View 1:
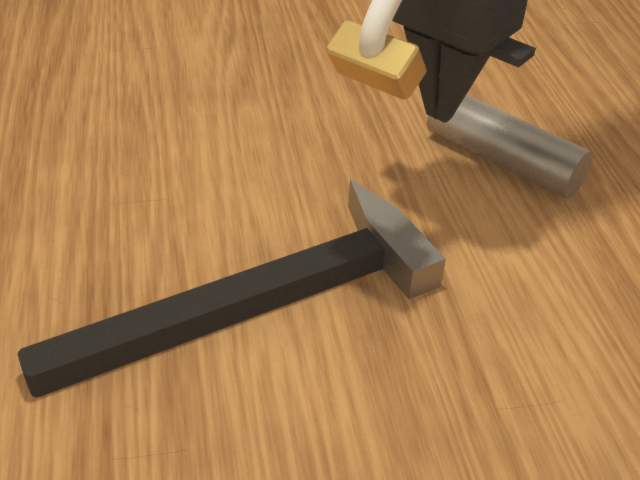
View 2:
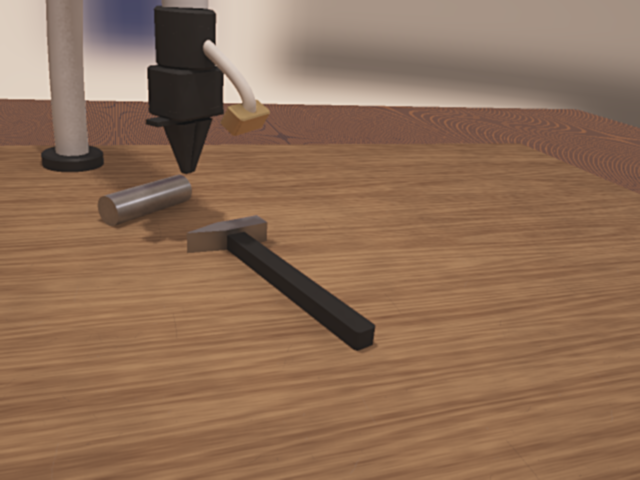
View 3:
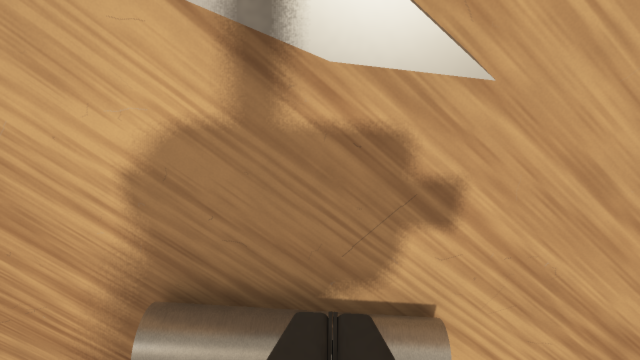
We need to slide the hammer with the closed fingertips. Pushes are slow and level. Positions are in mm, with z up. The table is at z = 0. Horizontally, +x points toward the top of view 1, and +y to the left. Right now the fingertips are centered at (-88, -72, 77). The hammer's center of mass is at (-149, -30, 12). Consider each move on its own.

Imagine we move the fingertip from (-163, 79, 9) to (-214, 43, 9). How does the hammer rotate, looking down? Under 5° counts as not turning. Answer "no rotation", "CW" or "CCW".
CCW

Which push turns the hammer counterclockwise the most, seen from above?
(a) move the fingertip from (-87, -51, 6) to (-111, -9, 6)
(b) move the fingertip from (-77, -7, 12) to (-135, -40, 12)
(a)

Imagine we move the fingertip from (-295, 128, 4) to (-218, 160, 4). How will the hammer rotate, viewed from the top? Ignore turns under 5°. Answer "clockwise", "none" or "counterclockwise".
clockwise

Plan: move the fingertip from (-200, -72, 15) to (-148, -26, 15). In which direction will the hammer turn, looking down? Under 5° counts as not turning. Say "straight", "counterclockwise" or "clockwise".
straight

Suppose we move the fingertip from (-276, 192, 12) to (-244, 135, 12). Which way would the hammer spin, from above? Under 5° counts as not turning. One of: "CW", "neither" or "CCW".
neither

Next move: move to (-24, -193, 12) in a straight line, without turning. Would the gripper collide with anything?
Yes.

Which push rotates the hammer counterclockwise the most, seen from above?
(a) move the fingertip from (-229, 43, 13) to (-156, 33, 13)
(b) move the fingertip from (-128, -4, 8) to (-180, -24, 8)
(b)

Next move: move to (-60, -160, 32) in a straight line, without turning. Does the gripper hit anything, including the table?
Yes.

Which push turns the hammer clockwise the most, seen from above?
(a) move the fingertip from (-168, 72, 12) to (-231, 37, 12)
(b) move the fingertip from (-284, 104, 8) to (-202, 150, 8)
(b)
